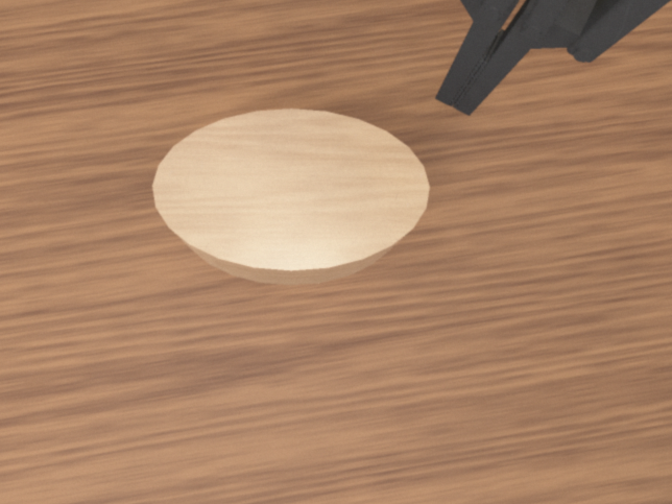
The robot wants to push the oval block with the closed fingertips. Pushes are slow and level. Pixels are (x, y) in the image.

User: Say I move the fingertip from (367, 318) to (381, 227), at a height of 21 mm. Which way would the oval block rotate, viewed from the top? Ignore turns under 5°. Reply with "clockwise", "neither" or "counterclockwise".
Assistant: counterclockwise
